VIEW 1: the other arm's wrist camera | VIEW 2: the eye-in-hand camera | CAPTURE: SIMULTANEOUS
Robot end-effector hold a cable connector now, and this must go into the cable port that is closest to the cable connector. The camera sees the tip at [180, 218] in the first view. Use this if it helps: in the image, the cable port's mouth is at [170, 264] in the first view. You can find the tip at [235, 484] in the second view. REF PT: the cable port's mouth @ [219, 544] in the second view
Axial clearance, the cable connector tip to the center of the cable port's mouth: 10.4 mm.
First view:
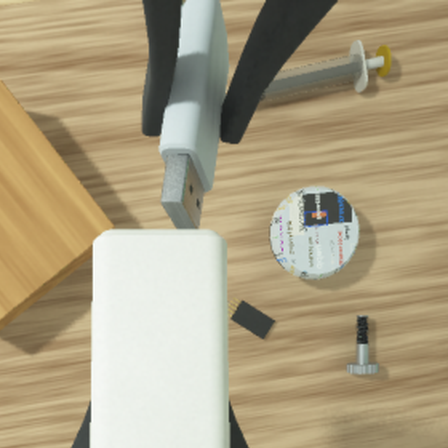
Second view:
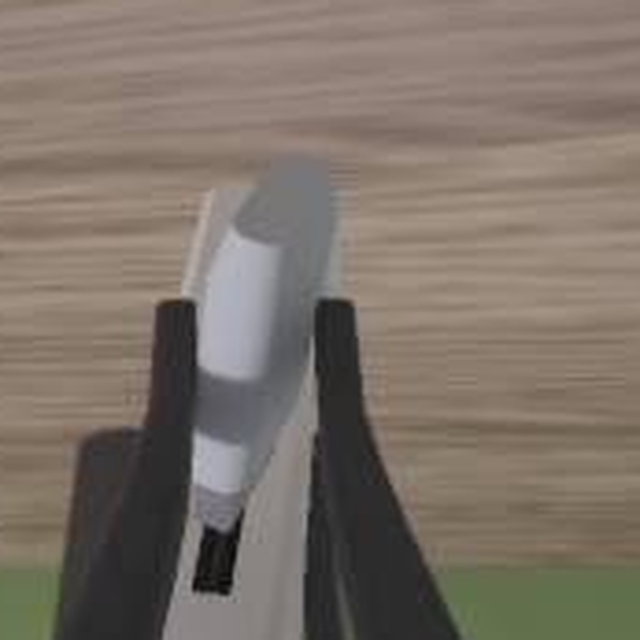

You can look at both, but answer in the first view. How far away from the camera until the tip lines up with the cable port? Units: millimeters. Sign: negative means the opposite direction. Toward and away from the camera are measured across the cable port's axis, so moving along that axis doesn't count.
-2
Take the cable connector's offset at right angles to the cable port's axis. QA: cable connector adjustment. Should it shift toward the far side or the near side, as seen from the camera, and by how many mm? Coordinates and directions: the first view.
Near side, 2 mm
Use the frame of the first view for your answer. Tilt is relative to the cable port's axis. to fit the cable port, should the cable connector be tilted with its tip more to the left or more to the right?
right
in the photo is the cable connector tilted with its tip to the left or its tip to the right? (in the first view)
left
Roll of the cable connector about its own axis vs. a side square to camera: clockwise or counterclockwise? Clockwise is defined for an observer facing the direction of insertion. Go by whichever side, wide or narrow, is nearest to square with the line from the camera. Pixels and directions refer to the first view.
clockwise
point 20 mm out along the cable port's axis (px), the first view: [170, 170]
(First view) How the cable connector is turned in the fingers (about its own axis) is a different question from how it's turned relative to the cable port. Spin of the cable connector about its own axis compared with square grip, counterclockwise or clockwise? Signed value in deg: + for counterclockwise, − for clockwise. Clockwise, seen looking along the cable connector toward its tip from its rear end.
-24
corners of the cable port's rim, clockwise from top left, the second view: [208, 497], [246, 500], [230, 595], [190, 592]
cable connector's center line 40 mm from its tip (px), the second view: [276, 239]
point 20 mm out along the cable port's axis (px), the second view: [212, 441]
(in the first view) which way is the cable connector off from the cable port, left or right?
right
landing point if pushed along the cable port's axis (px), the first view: [180, 267]
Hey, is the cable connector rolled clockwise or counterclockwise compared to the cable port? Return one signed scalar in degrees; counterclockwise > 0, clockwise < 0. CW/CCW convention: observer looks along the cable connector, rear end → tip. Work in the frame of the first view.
-16
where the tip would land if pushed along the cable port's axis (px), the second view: [237, 535]
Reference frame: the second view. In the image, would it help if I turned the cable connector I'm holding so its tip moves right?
Yes
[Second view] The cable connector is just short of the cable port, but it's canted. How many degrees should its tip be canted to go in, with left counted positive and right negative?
-8°
